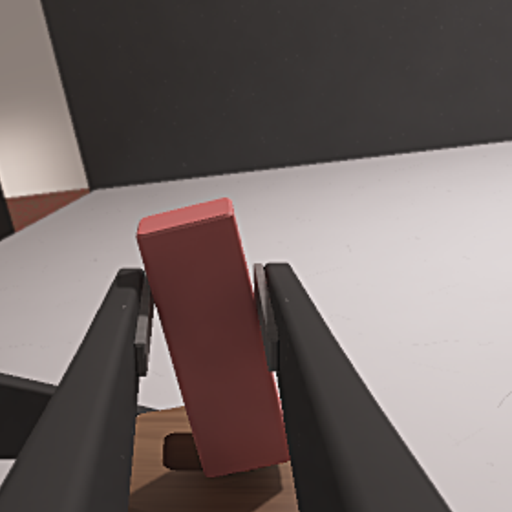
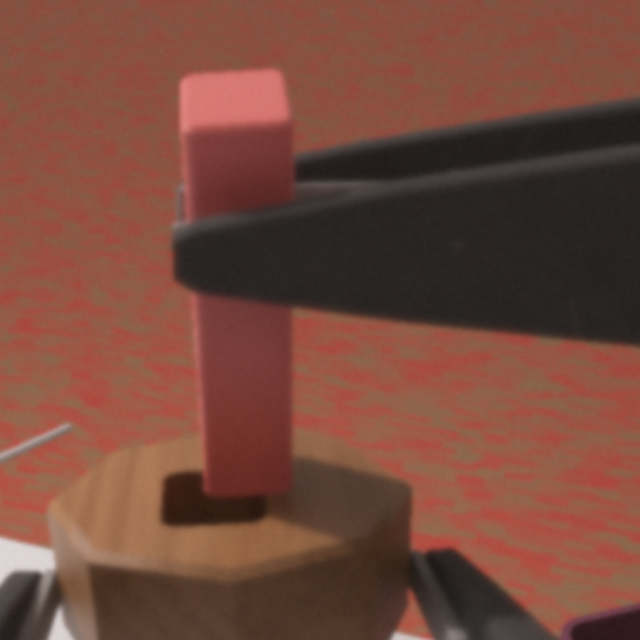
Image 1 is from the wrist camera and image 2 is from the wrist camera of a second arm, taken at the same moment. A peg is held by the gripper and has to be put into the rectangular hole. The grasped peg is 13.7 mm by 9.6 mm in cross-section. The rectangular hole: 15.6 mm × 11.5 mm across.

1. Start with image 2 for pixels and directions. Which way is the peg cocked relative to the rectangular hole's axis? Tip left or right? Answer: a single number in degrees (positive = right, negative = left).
0
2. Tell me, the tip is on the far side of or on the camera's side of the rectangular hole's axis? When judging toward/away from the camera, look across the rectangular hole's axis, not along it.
Far side
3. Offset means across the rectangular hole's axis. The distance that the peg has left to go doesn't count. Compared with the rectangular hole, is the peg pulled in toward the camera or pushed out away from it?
Pushed out
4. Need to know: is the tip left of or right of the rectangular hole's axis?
Right
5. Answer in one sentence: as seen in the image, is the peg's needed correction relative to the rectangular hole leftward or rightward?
Its needed correction is leftward.
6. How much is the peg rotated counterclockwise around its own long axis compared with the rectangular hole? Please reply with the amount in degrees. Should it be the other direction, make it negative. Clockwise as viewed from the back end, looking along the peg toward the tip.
0
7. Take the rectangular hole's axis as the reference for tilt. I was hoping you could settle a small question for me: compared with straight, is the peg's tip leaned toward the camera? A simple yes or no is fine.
No
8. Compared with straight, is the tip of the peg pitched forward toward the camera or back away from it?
The tip is pitched back away from the camera.
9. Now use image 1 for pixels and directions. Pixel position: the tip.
(247, 454)
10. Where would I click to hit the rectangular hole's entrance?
(211, 451)
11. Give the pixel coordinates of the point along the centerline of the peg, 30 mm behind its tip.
(200, 278)
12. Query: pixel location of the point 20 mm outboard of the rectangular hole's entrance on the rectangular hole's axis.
(213, 336)
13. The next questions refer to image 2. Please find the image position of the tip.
(247, 460)
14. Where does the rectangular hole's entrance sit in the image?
(213, 496)
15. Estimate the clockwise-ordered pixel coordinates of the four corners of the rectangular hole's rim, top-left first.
(163, 472), (262, 466), (269, 522), (158, 528)
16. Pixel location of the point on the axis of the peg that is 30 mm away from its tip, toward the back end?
(238, 202)
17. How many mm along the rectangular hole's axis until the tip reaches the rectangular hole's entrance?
1.8 mm
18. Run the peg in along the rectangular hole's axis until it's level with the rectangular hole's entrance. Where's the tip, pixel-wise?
(247, 475)
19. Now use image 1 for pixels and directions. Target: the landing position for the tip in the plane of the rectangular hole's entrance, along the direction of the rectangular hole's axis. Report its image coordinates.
(246, 464)
